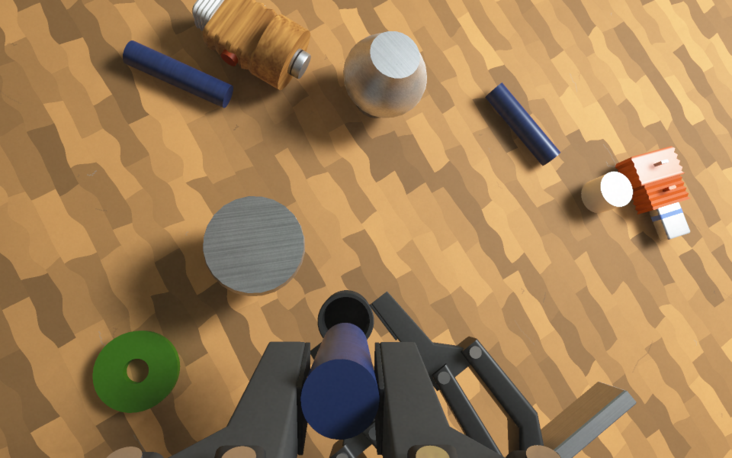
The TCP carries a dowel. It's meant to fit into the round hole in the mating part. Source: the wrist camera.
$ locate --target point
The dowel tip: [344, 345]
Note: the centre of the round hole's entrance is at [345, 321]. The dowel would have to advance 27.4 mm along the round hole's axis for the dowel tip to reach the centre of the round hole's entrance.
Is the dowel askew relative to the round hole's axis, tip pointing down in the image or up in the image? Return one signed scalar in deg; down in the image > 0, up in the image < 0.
0

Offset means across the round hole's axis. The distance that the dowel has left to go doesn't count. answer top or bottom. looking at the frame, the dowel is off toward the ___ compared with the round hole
bottom

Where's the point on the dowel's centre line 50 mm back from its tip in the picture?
[341, 386]

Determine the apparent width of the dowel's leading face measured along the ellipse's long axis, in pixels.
46 px

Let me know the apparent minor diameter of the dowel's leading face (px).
45 px

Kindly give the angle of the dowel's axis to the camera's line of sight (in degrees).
9 degrees

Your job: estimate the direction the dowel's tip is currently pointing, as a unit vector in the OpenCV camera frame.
[-0.03, 0.09, 1.00]

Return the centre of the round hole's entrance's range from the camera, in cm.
17.1 cm

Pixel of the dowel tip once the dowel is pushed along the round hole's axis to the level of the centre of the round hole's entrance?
[346, 333]

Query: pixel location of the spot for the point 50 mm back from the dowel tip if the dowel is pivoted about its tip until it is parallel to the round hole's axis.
[341, 386]

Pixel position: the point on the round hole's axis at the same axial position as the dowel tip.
[344, 330]

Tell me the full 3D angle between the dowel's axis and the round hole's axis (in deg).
0 degrees
